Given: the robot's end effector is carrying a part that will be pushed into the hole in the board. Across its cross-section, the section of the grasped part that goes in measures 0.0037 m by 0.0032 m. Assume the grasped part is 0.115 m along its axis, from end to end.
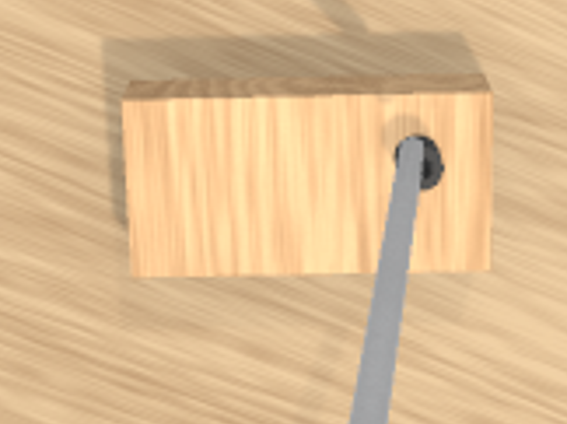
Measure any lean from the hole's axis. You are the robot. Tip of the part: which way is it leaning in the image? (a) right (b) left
a

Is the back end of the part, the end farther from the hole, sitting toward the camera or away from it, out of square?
Away from it

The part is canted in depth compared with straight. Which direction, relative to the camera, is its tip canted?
Toward the camera

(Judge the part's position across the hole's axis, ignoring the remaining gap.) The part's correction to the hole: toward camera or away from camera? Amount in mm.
Away from camera, 4.8 mm.

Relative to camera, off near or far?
Near
